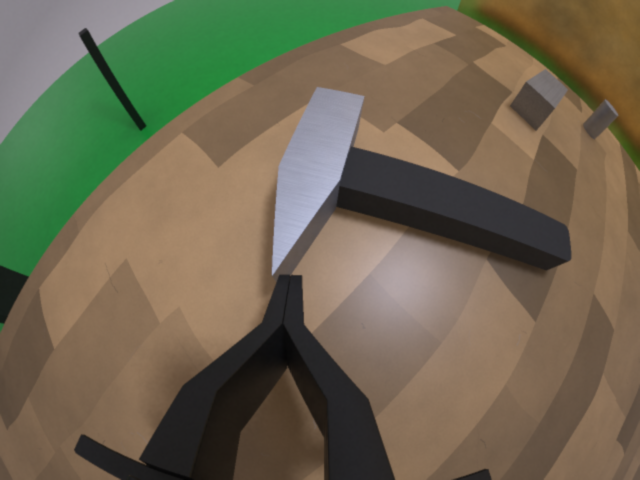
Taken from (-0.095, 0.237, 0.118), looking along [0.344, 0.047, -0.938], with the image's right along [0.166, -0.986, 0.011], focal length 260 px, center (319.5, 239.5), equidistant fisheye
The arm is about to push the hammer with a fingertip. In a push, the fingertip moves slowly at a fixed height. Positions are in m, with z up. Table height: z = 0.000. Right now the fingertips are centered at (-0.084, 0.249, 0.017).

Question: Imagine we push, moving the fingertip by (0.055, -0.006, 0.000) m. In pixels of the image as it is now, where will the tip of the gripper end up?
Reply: (329, 182)

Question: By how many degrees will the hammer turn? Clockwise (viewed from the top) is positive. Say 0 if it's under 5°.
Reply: 13

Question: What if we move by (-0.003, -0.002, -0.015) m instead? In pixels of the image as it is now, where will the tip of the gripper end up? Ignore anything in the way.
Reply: (298, 309)

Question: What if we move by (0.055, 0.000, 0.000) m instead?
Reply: (315, 180)

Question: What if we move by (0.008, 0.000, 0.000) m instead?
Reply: (295, 280)

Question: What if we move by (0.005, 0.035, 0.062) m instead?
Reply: (121, 203)
